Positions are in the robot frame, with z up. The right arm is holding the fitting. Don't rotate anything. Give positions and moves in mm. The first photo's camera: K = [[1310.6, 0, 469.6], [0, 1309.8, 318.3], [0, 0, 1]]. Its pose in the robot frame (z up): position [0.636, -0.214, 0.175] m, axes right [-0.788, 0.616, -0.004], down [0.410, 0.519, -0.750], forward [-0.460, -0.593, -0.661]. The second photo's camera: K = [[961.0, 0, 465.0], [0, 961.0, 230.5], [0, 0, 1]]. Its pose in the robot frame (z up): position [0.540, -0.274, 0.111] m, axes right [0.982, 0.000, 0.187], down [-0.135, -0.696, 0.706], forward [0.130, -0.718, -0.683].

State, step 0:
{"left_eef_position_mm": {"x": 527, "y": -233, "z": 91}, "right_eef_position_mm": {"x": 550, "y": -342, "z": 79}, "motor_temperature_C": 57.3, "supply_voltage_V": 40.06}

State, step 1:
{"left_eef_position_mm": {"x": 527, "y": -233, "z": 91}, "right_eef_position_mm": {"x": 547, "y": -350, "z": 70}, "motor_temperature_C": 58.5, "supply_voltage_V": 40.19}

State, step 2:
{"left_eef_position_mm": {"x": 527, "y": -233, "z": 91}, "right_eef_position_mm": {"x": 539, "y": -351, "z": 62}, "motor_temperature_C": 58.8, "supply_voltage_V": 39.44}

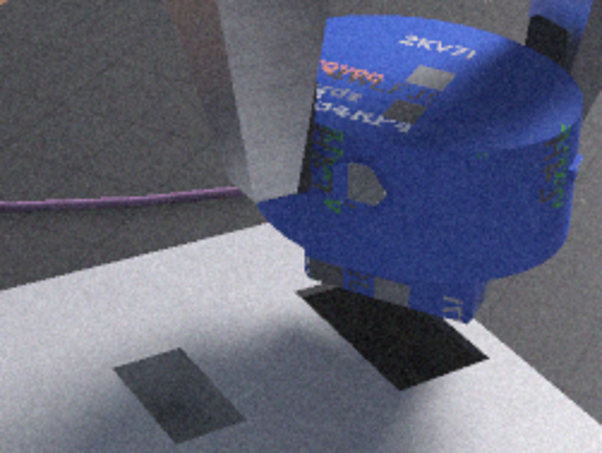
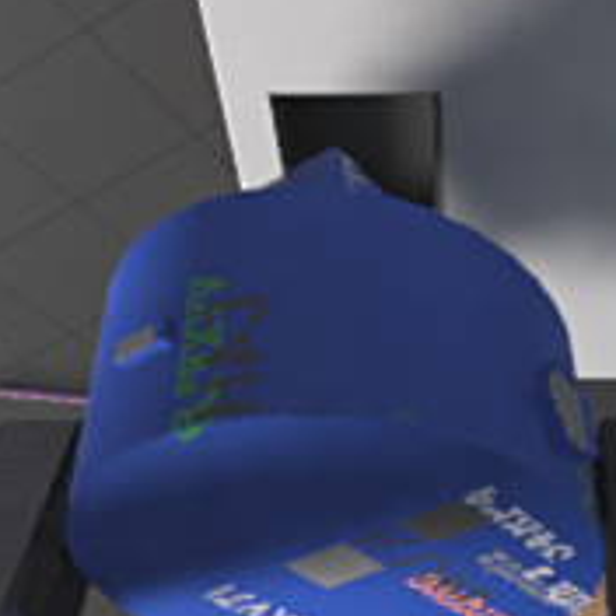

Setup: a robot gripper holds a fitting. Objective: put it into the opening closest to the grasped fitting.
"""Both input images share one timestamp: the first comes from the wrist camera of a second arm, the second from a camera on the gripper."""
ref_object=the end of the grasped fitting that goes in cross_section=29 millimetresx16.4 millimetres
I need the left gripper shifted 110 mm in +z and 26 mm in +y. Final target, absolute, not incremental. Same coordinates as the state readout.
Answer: {"x": 527, "y": -207, "z": 201}

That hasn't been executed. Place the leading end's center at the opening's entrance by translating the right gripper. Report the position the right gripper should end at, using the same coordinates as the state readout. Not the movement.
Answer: {"x": 541, "y": -353, "z": 51}

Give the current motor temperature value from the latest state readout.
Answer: 58.8 C

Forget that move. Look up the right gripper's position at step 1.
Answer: {"x": 547, "y": -350, "z": 70}
